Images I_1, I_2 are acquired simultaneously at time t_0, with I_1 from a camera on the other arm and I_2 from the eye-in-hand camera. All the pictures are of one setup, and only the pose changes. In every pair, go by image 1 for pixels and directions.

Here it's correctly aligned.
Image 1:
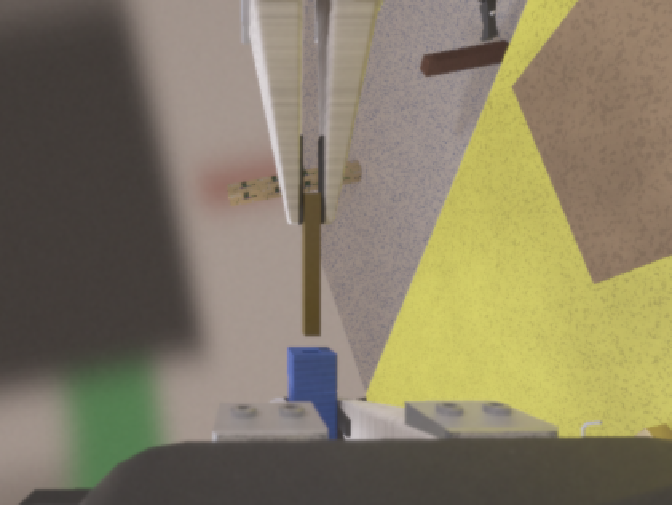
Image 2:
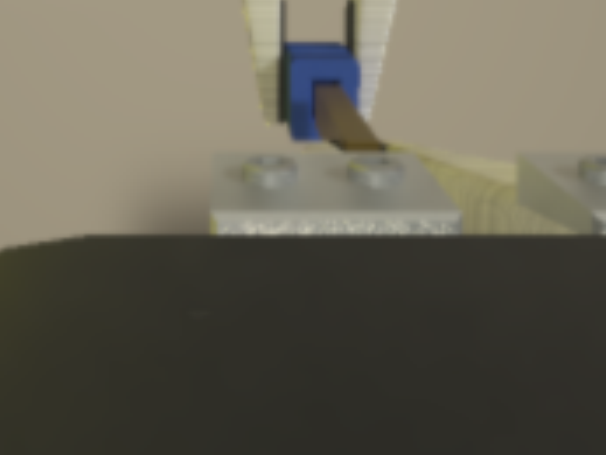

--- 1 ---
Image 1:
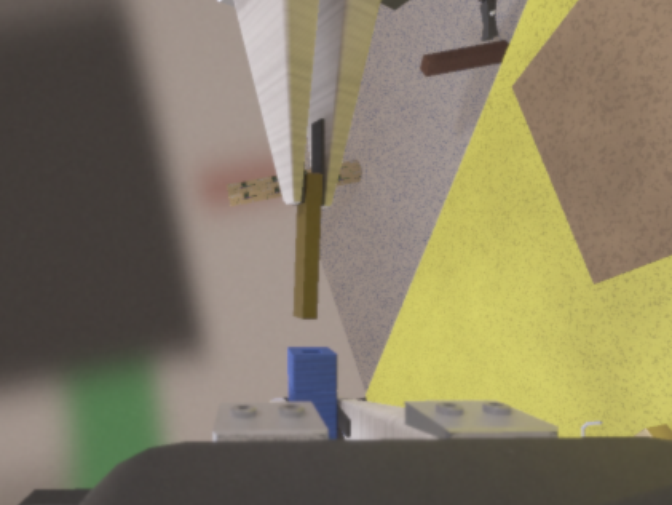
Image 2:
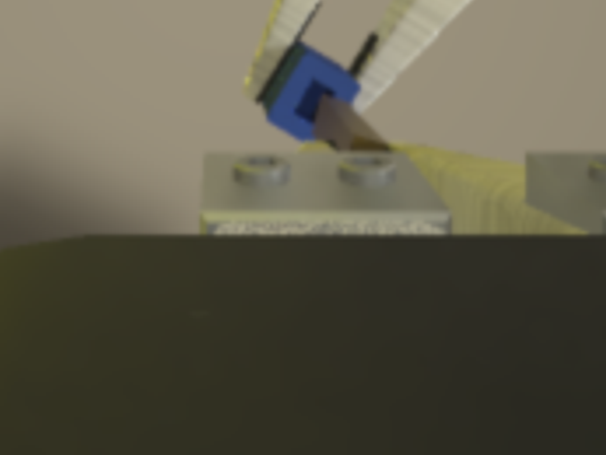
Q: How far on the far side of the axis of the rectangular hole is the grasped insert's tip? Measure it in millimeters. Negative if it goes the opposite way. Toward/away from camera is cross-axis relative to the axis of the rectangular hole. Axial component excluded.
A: -1
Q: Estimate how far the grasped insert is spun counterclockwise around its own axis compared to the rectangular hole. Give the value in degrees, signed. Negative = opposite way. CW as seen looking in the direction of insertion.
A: 15
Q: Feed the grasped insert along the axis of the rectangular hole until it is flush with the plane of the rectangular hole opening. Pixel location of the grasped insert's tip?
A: [305, 350]
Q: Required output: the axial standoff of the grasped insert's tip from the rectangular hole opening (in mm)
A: 10 mm

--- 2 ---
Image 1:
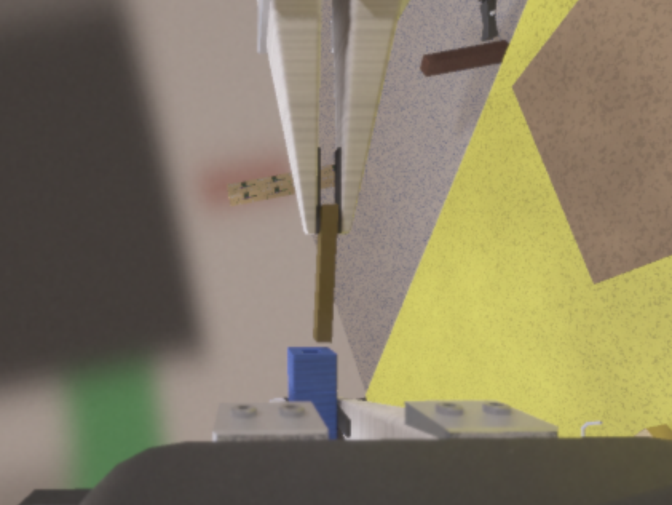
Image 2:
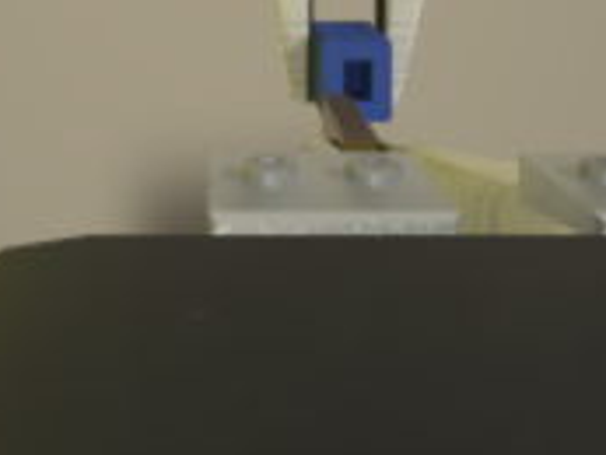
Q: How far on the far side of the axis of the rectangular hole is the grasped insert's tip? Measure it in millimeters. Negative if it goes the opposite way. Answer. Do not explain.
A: 6
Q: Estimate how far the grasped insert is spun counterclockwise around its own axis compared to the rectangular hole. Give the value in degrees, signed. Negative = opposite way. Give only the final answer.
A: 0
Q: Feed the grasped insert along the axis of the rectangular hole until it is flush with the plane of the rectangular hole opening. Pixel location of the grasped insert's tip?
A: [322, 347]
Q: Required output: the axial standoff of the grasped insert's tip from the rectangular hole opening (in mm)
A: 2 mm

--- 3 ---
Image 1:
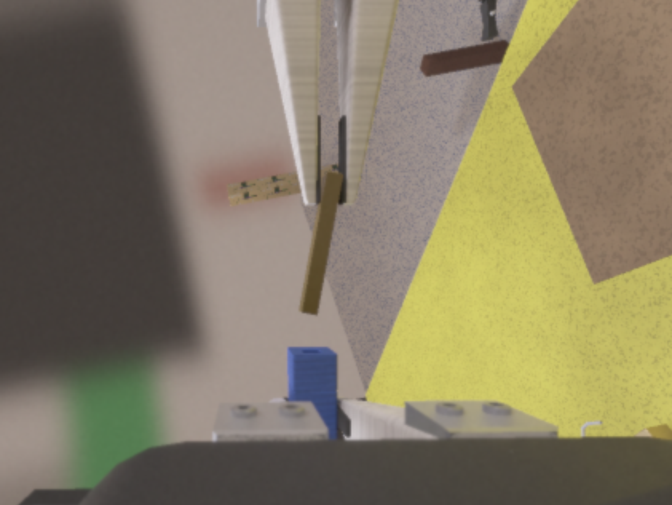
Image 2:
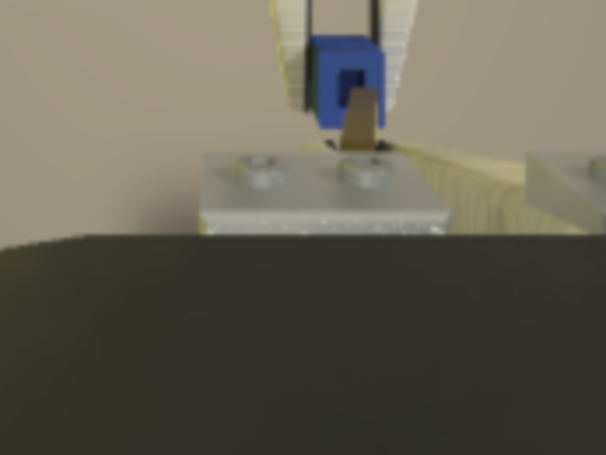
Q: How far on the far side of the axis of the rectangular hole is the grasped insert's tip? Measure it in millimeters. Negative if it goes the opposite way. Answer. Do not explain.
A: 1
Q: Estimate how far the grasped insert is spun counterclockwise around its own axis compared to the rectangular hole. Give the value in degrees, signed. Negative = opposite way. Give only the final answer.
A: 0
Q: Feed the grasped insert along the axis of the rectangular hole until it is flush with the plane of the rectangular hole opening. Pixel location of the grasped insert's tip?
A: [307, 350]
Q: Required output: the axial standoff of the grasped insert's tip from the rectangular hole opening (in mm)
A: 12 mm

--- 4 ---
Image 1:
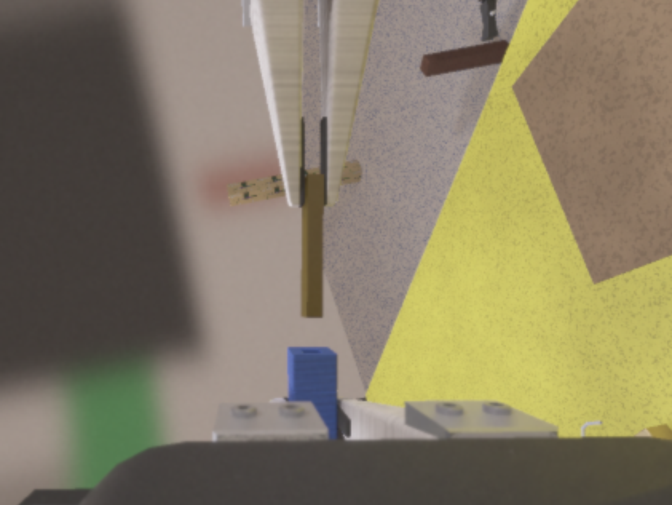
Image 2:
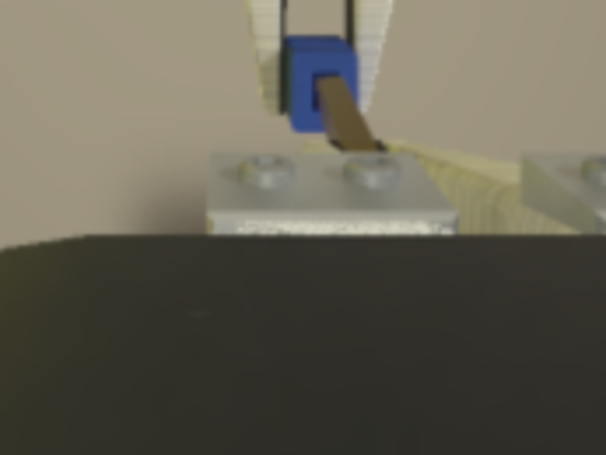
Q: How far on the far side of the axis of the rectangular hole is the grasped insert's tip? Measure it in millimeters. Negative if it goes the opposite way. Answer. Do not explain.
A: -1
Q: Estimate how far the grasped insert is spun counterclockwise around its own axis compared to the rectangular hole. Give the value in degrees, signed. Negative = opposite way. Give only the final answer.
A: 6
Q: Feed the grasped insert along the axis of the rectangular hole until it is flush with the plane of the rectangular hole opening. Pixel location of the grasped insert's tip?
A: [311, 351]
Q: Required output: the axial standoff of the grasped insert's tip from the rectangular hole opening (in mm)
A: 11 mm
